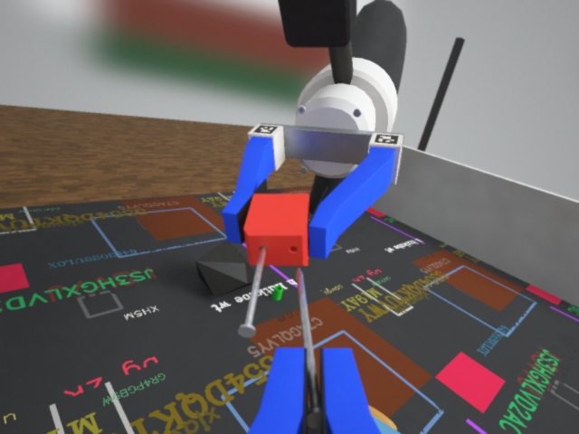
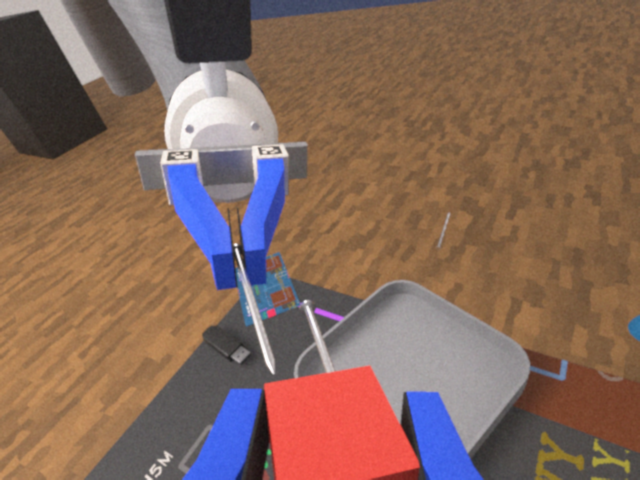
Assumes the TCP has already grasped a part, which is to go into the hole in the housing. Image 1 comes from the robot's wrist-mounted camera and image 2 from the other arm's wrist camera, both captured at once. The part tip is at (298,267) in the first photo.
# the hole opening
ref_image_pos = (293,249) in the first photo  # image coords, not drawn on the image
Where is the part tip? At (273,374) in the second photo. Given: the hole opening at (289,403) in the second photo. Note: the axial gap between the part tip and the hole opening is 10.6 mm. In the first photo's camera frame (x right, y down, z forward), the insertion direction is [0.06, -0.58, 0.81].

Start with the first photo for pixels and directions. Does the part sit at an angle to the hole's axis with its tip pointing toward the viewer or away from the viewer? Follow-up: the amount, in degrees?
Away, 11 degrees

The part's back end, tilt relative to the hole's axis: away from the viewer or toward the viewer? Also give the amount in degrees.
Toward, 11 degrees

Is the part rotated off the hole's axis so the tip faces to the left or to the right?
Left

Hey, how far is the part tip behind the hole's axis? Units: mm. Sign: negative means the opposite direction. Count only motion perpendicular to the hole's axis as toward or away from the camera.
-0.3

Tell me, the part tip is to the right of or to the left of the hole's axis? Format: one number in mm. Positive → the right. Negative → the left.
2.5

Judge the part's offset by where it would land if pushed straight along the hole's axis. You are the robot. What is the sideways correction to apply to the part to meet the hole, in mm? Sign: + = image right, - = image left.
-2.5 mm

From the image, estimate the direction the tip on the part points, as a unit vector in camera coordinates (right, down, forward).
[-0.05, -0.43, 0.90]

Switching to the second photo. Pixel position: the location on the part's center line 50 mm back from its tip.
(240,265)

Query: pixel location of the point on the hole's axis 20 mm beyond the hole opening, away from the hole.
(278,349)

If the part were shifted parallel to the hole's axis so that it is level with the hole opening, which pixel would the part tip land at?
(279,404)

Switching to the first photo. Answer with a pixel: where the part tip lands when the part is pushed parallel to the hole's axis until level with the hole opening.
(299,249)

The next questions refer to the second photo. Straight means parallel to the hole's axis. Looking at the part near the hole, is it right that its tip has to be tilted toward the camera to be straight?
Yes

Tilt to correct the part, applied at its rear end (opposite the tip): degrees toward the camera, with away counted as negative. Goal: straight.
-11°
